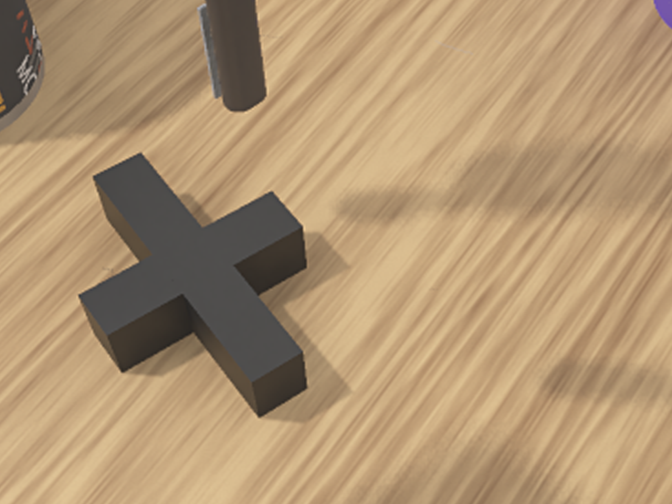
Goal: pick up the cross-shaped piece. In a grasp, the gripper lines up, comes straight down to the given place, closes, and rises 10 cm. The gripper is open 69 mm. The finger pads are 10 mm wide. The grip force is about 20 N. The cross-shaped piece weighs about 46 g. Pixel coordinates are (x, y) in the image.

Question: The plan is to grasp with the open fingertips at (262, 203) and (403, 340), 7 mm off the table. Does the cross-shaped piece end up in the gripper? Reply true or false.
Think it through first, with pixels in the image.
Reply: Way in: clear.
The fingers overlap it by 14 mm from their tips.
They only catch its edge, so the first finger pushes it aside.
Answer: false
